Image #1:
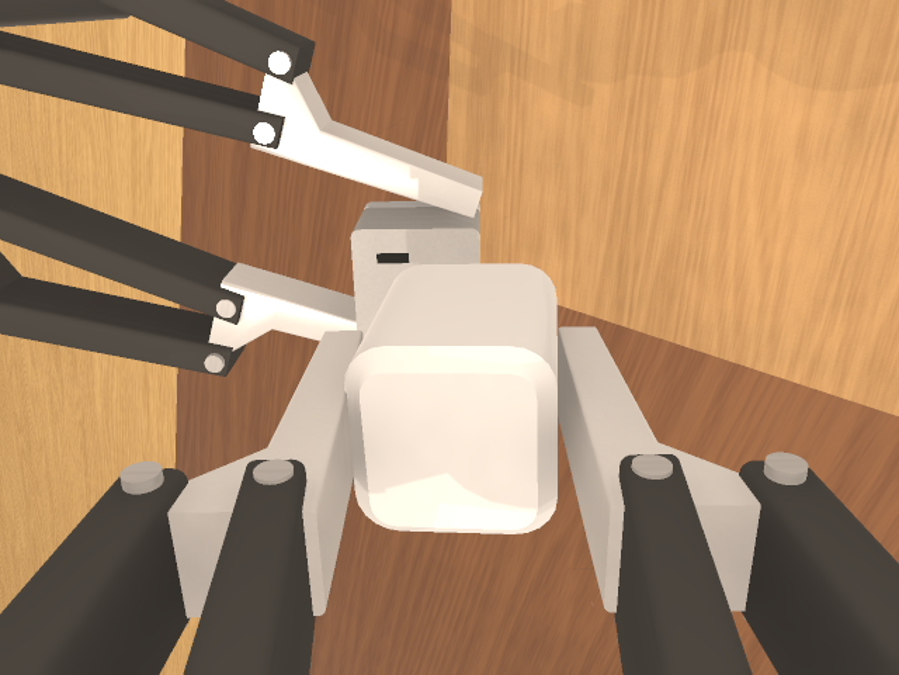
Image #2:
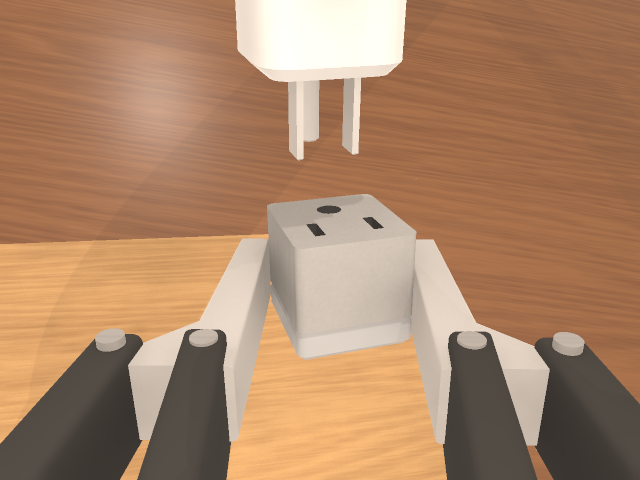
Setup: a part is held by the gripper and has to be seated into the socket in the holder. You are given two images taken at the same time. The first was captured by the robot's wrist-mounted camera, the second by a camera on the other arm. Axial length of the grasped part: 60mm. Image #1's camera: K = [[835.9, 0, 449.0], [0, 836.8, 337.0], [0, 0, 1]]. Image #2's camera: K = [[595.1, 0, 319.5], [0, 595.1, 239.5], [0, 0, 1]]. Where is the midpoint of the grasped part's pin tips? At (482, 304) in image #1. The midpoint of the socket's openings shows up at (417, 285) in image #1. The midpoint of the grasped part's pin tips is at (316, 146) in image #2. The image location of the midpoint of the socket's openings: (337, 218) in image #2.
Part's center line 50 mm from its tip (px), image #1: (457, 419)
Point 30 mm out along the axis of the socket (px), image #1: (406, 339)
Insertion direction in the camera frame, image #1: [0.03, -0.39, 0.92]
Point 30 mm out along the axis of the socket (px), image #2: (337, 76)
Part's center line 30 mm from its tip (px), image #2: (317, 8)
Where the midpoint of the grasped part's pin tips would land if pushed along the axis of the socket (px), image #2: (317, 198)
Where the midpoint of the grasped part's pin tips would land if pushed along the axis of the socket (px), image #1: (482, 284)
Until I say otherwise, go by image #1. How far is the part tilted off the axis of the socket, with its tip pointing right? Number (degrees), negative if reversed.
5
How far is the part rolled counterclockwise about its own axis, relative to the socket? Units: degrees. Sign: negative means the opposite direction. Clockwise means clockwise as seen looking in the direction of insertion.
2
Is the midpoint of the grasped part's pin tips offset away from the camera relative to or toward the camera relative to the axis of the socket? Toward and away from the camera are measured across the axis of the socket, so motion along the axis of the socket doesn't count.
Toward
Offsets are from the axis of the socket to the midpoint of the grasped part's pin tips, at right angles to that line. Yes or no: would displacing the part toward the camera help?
No
